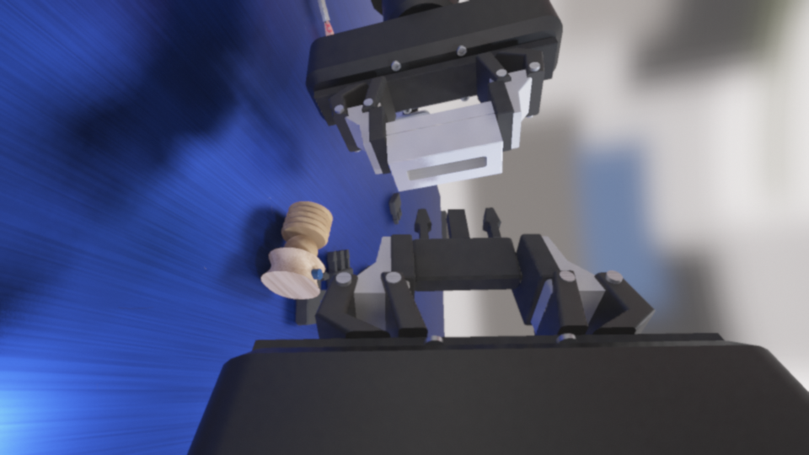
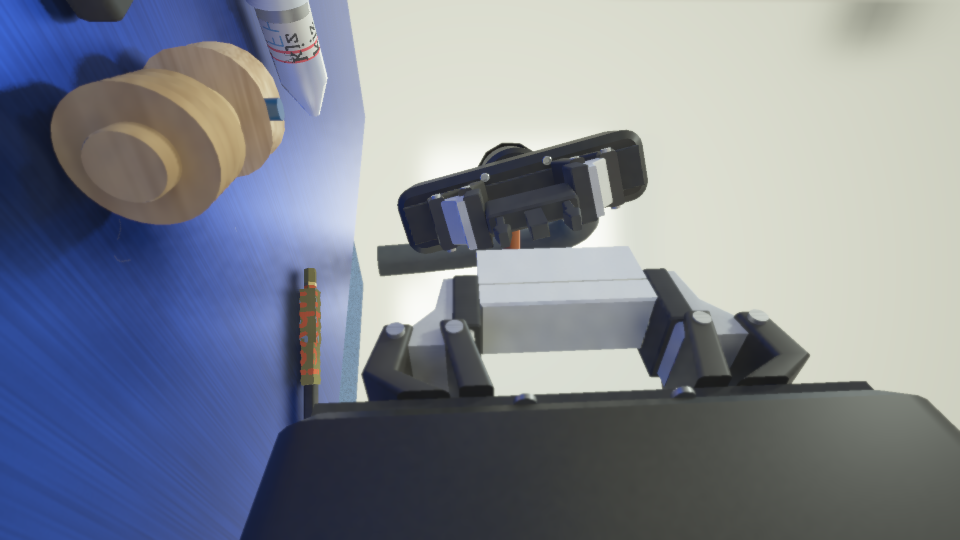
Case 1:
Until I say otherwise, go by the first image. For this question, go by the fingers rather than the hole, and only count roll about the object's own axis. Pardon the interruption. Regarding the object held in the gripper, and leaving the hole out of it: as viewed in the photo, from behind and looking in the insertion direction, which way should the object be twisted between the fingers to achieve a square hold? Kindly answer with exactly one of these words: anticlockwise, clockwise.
clockwise
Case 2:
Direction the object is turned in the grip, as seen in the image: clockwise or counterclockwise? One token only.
counterclockwise
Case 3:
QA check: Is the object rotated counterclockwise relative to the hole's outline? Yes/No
No
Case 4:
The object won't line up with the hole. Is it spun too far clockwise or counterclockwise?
It's spun 12° too far clockwise.
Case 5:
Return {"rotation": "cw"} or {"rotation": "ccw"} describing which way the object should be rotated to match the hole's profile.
{"rotation": "ccw"}
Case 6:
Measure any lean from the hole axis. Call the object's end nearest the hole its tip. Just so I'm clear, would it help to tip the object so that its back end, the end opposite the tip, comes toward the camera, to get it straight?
No
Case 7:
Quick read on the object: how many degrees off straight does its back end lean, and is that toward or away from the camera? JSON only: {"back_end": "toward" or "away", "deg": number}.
{"back_end": "toward", "deg": 9}
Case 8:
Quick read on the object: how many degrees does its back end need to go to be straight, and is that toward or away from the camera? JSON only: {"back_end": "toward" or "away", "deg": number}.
{"back_end": "away", "deg": 9}
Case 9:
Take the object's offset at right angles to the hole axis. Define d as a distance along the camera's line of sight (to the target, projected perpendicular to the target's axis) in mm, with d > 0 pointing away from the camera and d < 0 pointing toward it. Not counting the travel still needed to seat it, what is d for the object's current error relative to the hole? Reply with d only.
2
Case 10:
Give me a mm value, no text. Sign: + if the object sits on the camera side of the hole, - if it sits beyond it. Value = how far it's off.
-2
